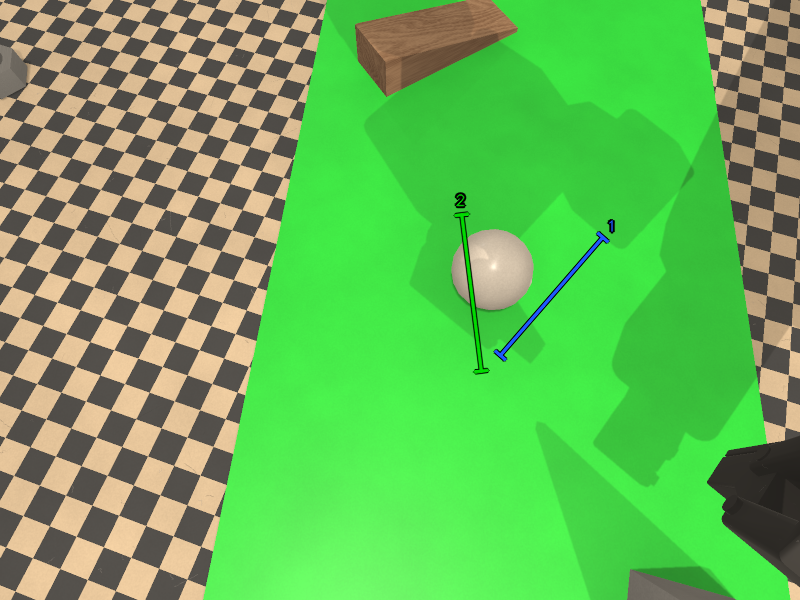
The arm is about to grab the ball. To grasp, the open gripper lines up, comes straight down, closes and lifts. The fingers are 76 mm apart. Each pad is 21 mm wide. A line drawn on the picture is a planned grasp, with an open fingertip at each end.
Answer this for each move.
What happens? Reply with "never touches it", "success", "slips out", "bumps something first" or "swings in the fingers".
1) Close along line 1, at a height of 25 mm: never touches it
